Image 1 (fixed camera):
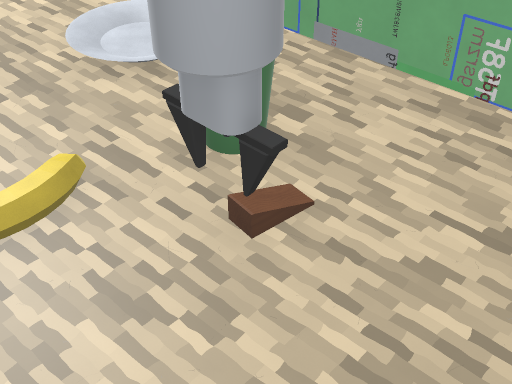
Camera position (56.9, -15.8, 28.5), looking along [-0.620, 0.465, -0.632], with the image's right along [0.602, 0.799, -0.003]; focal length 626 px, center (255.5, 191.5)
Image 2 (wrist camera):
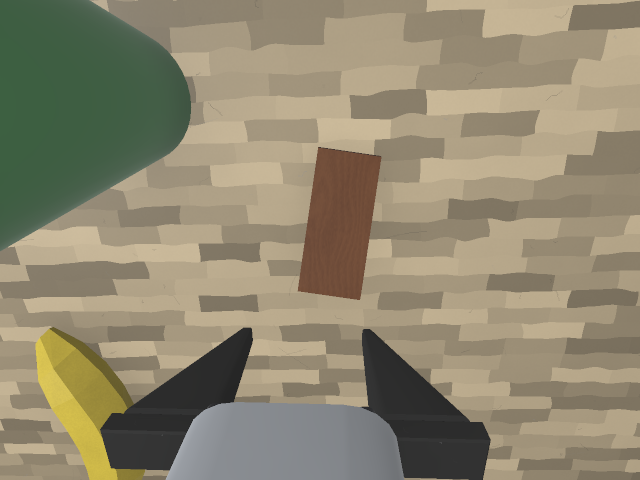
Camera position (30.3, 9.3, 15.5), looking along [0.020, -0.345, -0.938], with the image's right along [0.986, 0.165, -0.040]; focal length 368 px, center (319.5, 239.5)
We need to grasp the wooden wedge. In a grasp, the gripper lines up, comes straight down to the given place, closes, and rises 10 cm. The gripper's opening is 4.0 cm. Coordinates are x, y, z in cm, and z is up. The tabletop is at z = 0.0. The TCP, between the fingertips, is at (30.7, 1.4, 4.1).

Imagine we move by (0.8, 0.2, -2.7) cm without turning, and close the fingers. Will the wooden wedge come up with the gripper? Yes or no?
No

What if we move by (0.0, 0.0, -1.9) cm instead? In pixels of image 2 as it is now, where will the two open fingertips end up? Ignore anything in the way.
(262, 307) and (359, 309)

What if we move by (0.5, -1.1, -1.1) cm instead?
(267, 341) and (366, 343)

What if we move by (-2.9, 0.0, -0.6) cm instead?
(179, 312) and (284, 313)

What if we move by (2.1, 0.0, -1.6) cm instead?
(311, 319) and (410, 320)
